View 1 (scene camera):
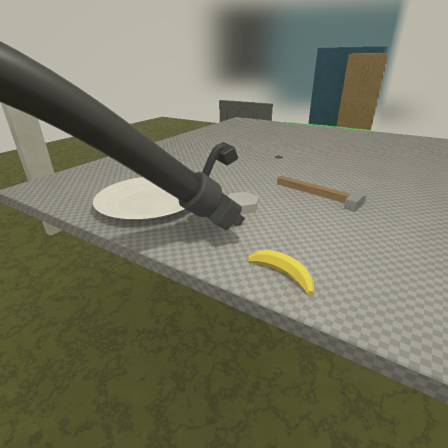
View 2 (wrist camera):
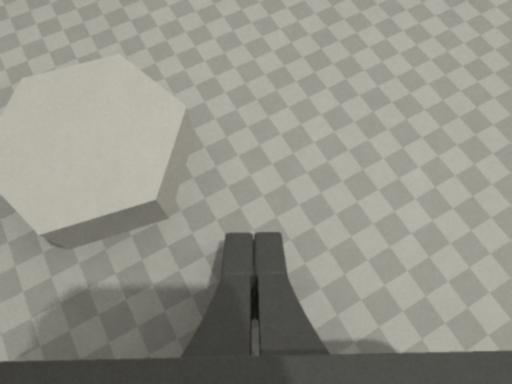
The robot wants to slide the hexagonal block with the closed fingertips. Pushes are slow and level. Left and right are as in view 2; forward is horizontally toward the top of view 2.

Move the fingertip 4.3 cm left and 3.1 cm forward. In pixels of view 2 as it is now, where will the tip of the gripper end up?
(142, 174)

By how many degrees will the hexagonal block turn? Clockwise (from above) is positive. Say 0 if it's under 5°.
0
